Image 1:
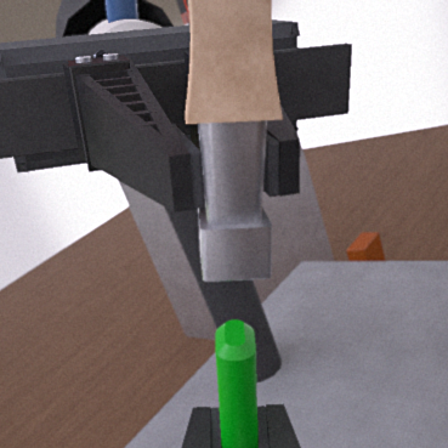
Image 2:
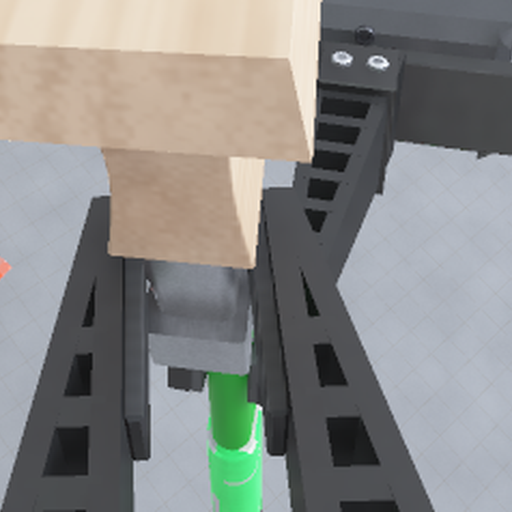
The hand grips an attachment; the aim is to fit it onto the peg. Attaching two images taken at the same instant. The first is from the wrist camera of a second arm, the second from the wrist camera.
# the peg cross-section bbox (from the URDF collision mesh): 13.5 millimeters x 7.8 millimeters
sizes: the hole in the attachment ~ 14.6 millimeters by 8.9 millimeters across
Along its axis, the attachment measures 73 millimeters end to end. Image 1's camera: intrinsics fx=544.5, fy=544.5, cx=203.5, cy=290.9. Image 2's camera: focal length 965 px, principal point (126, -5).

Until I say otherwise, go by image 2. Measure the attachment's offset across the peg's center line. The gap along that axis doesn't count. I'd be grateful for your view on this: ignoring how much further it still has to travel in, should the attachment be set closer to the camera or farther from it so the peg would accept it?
farther
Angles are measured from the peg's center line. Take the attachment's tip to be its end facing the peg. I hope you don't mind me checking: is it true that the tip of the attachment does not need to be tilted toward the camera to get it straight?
No
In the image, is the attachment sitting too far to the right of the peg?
No
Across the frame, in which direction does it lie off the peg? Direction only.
left
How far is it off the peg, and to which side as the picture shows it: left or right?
3 mm to the left
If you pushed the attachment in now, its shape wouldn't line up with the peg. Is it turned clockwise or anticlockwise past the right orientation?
It's turned anticlockwise past it.
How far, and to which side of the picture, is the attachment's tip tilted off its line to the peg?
2° to the right
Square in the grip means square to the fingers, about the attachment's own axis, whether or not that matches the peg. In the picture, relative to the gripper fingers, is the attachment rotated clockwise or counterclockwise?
It's rotated clockwise.
